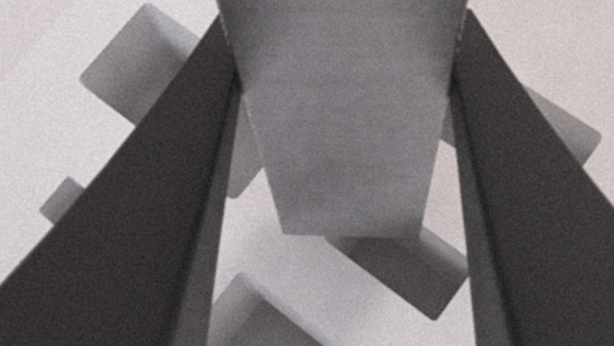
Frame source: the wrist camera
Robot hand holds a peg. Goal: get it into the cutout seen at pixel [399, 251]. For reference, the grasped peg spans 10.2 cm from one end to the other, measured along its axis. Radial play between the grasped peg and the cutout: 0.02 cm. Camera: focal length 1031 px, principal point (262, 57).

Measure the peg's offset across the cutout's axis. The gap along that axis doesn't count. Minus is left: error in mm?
-6 mm
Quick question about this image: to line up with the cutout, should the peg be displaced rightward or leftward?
It should be displaced rightward.
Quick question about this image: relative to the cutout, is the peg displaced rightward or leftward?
It's displaced leftward.
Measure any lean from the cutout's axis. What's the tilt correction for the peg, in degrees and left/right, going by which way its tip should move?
2° right
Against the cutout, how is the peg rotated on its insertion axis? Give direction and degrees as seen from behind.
Anticlockwise 36°
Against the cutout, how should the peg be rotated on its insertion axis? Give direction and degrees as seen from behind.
Clockwise 36°
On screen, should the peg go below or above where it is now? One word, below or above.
below
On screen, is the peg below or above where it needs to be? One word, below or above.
above
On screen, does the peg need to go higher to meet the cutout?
No
